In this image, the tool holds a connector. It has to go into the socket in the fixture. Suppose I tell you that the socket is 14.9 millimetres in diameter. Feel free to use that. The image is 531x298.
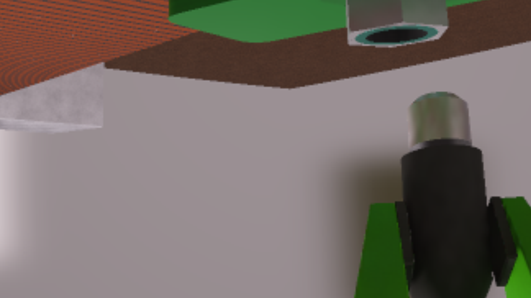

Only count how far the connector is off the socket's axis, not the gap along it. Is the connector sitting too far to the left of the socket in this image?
No

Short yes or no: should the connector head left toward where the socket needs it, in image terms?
Yes

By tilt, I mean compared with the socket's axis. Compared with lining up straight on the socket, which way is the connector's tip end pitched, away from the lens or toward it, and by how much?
Away from the lens, 16°

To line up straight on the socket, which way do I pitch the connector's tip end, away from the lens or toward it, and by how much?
Toward the lens, 16°

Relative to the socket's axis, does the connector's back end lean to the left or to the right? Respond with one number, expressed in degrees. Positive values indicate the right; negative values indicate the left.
0
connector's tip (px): (436, 100)
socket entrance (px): (396, 35)
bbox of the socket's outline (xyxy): [365, 28, 427, 42]
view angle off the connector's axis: 68 degrees
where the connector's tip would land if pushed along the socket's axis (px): (430, 32)
